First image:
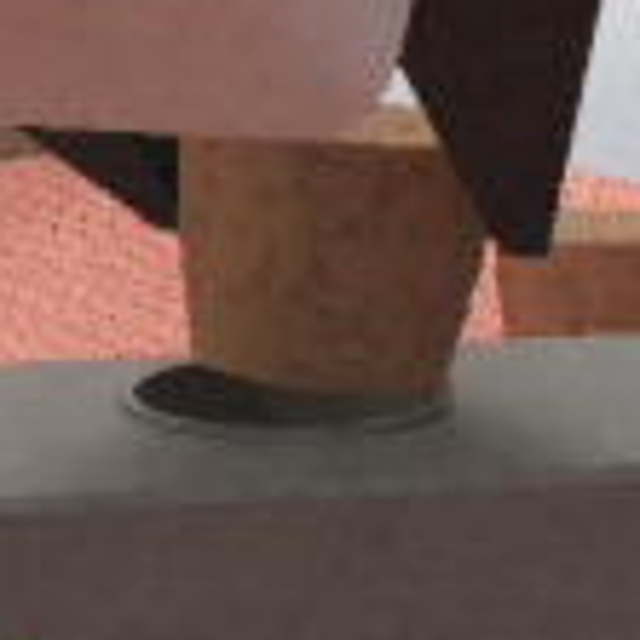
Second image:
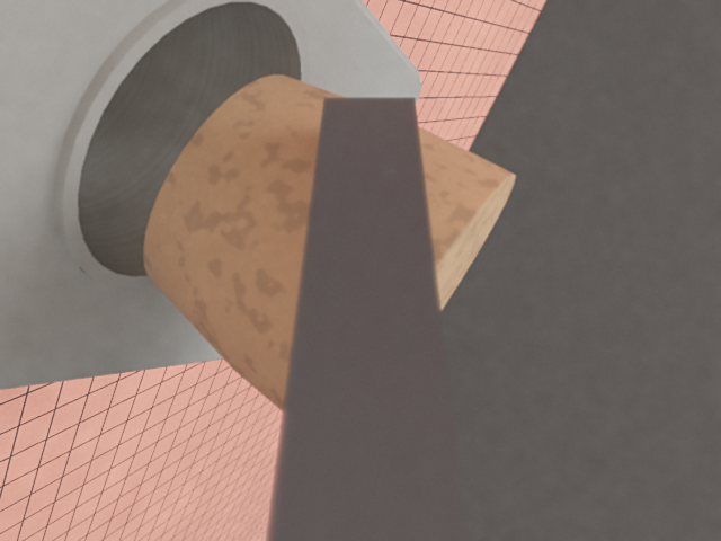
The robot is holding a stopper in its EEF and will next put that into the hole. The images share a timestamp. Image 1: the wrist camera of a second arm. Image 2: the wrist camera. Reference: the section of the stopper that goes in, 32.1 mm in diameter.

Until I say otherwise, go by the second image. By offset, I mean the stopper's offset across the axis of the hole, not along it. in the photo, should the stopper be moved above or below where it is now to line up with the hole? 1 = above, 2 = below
1
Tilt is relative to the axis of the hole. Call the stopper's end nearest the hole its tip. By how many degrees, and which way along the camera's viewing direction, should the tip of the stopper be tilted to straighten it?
6° away from the camera
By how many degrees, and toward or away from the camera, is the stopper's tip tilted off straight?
6 degrees, toward the camera.
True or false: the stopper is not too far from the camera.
False
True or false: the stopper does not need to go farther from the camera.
True
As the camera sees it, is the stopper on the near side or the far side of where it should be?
the far side
